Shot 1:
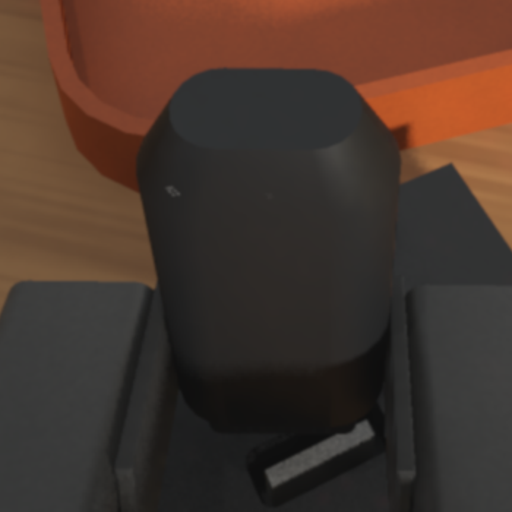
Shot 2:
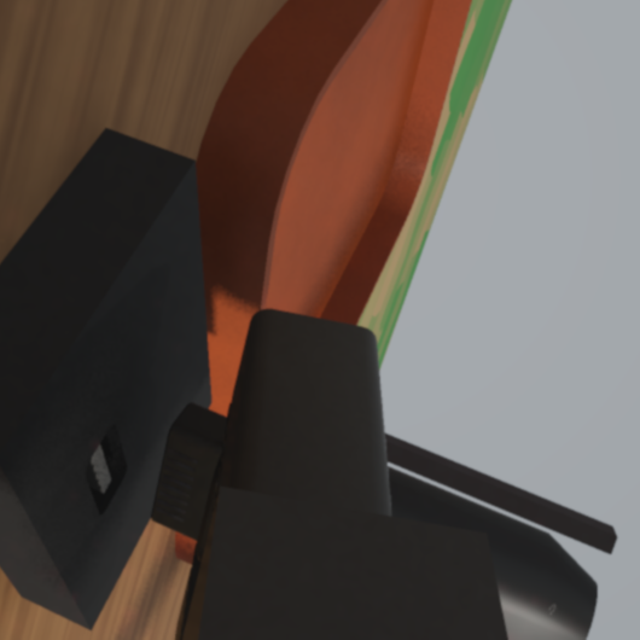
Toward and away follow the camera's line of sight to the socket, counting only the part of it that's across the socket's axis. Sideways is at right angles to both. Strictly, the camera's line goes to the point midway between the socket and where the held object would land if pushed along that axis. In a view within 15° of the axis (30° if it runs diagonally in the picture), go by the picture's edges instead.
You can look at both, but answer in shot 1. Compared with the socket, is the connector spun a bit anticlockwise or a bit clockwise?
clockwise
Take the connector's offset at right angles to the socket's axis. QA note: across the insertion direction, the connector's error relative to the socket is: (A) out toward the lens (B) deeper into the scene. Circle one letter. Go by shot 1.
B
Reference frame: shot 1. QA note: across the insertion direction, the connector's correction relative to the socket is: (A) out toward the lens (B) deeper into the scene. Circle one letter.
A
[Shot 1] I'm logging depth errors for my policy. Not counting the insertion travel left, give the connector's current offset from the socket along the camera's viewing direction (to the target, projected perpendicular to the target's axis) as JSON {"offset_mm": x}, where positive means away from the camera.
{"offset_mm": 1.8}
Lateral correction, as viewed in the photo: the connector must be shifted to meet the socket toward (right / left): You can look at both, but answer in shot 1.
Right
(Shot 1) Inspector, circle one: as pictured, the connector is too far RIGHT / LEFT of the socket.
Left
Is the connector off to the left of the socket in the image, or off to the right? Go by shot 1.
It's off to the left.
